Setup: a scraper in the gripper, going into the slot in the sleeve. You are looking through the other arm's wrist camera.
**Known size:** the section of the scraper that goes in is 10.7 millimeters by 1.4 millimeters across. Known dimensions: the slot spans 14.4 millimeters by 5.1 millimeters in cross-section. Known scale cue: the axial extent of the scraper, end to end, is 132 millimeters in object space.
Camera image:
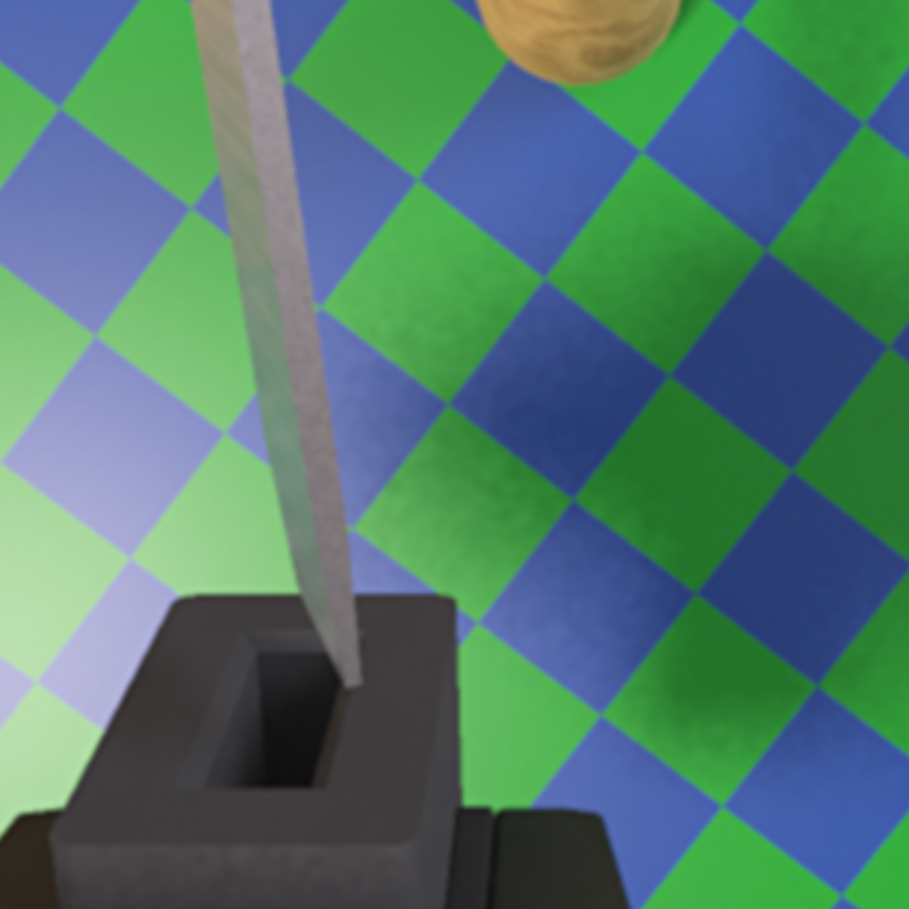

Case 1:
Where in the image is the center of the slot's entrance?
(279, 702)

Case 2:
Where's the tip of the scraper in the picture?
(327, 633)

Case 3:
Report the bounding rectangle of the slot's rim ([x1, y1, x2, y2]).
[198, 637, 349, 778]

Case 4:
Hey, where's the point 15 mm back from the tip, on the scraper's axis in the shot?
(281, 340)

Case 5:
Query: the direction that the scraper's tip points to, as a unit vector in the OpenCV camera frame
[0.07, 0.90, 0.43]

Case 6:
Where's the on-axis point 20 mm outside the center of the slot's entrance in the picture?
(252, 318)

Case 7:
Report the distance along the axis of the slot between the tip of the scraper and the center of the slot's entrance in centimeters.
0.54 cm

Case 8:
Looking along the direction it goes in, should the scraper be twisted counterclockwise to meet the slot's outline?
No.

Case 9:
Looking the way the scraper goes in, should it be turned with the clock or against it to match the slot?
With it

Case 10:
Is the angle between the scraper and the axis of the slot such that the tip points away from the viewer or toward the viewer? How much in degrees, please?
4.3° away

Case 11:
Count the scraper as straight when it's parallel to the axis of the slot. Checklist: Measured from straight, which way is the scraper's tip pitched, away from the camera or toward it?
The tip is pitched 4.3° away from the camera.

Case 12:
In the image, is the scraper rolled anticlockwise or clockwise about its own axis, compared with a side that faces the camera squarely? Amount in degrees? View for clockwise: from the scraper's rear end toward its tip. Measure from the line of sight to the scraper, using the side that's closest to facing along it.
8.9° anticlockwise

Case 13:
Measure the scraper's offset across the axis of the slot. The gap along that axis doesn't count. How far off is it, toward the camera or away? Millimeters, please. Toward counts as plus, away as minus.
+3.6 mm

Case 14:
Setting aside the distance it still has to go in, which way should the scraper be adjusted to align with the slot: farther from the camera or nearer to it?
Farther

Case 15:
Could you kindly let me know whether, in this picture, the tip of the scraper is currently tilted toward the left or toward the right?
The tip is tilted toward the right.

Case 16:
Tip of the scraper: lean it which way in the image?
Left

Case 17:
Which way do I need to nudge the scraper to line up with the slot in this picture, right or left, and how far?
Left, 2.5 mm

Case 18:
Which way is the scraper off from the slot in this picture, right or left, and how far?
Right, 2.5 mm

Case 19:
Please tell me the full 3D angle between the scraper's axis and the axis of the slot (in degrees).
6.4
